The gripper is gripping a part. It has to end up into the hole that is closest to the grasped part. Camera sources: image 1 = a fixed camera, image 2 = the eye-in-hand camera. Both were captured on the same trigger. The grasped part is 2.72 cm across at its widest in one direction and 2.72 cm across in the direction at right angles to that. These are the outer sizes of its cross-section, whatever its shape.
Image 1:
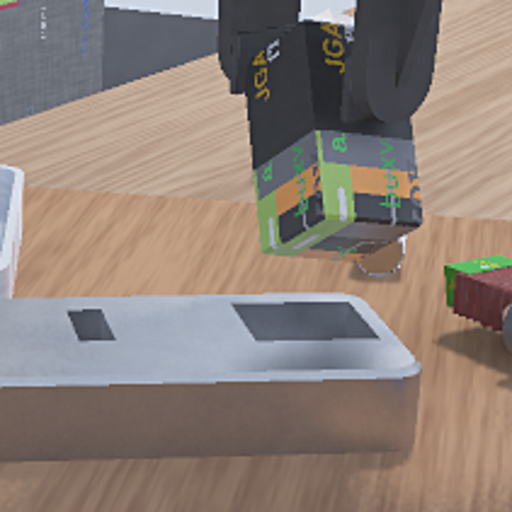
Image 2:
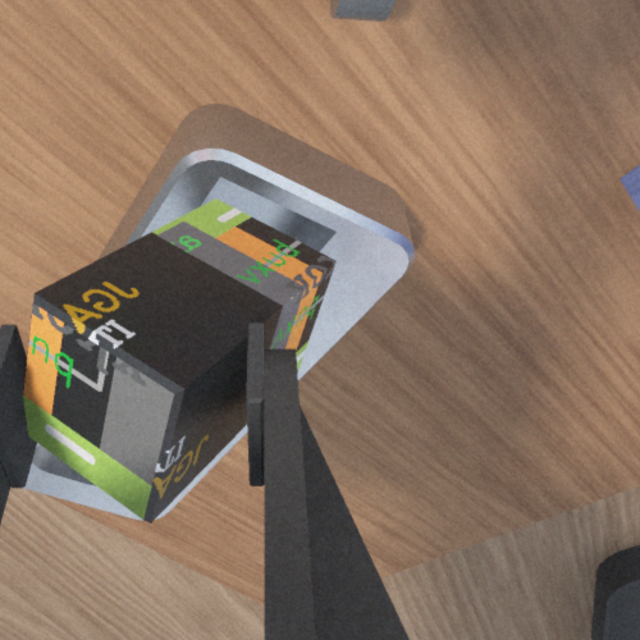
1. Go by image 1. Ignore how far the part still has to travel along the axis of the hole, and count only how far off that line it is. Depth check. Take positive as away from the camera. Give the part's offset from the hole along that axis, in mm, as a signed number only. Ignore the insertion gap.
+3
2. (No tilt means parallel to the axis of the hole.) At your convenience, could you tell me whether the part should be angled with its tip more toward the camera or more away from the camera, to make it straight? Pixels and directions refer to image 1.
Away
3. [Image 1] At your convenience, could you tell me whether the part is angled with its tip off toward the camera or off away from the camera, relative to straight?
Toward
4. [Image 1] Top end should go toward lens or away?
toward
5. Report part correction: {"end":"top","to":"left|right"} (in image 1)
{"end":"top","to":"right"}
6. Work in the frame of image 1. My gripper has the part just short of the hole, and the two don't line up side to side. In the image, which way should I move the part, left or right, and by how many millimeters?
Left, 7 mm
